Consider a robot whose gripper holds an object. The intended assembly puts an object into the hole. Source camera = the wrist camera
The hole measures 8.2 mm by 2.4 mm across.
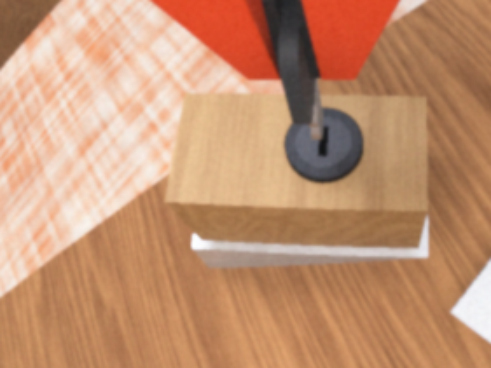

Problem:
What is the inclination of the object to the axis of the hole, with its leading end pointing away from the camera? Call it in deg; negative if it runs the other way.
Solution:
0
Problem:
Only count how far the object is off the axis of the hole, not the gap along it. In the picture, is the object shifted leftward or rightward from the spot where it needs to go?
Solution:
It's shifted leftward.
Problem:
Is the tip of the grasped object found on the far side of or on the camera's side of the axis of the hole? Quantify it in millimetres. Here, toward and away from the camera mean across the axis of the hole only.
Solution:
Camera's side, 2.7 mm
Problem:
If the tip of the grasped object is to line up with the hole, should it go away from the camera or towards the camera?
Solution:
Away
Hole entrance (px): (323, 141)
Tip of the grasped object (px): (318, 131)
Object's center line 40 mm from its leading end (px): (298, 25)
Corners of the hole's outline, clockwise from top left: (319, 126), (329, 126), (327, 156), (317, 156)
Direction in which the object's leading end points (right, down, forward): [-0.01, 0.46, 0.89]
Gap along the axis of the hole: 10.8 mm
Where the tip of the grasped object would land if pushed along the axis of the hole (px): (322, 151)
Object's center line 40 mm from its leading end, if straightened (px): (298, 25)
